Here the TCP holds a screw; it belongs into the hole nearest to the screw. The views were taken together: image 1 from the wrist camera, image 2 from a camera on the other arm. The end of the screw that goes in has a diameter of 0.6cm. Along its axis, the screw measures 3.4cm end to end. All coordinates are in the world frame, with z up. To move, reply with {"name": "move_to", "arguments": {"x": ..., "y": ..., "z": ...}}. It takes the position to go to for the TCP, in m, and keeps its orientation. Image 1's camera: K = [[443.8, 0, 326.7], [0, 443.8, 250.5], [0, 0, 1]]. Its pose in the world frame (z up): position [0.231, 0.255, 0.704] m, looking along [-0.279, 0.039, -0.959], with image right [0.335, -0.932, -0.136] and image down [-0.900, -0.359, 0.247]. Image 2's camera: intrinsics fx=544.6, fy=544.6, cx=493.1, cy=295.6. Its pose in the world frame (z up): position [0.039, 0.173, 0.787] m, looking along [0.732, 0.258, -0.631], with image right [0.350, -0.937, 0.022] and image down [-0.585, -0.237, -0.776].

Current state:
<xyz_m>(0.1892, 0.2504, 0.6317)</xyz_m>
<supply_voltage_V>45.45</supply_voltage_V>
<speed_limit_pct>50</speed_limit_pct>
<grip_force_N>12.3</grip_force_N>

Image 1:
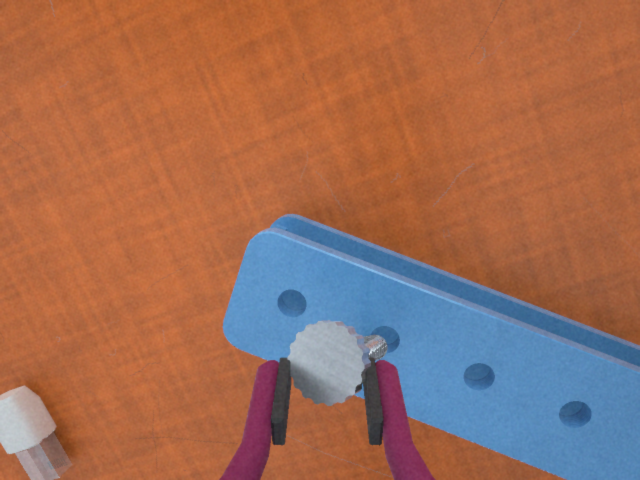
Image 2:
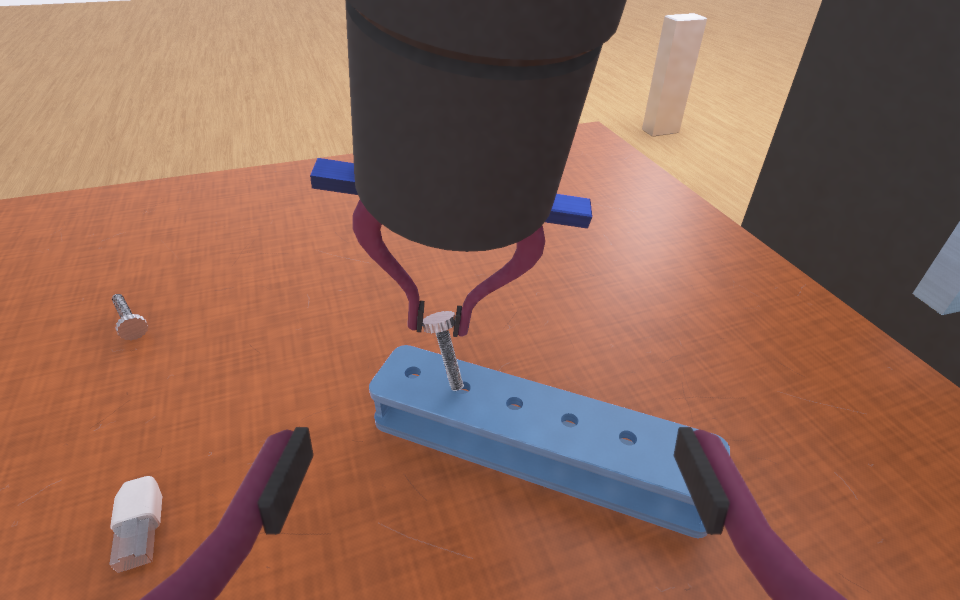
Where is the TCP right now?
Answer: (0.1892, 0.2504, 0.6317)
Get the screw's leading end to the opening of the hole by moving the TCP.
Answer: {"name": "move_to", "arguments": {"x": 0.1912, "y": 0.2490, "z": 0.6304}}
